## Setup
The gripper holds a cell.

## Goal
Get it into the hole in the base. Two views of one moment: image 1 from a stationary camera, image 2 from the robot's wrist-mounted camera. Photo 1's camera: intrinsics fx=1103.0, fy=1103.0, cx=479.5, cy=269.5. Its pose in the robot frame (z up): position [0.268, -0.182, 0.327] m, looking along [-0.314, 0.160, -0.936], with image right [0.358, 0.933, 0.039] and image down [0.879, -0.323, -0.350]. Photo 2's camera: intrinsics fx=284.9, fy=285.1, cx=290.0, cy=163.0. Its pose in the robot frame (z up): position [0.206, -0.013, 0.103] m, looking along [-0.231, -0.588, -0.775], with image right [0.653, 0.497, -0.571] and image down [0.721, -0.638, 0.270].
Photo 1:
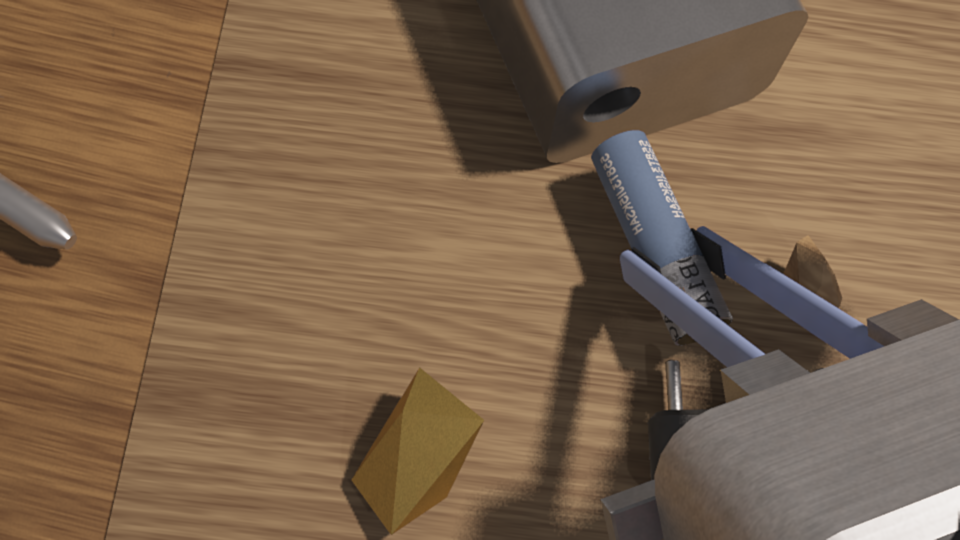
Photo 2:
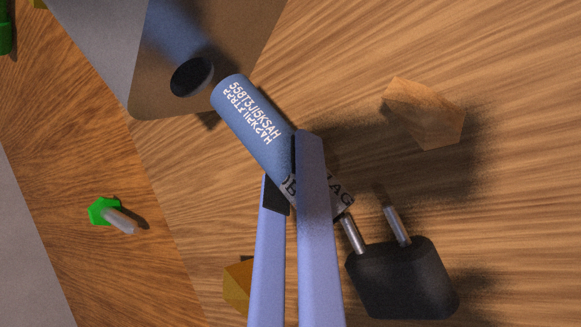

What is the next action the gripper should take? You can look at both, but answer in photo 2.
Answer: Move the cell 7.2 mm to the left and 9.0 mm toward the viewer. Then slide it straight in.
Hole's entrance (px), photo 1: (612, 104)
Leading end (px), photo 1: (617, 146)
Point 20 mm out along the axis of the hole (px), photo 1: (638, 160)
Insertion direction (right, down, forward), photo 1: [-0.36, -0.88, 0.31]
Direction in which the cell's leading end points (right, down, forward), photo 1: [-0.34, -0.87, 0.35]
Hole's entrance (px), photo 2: (193, 78)
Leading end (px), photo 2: (229, 91)
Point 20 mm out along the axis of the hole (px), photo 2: (224, 114)
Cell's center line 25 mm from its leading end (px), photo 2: (266, 135)
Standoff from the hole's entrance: 8.7 mm
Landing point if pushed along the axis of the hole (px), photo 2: (216, 77)
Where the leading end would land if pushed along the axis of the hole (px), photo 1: (606, 122)

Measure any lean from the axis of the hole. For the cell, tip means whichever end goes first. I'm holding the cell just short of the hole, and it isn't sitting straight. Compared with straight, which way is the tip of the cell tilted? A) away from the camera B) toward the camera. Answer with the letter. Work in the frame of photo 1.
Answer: A

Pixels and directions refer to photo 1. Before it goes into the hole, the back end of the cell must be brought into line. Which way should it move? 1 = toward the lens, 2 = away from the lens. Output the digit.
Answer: 2
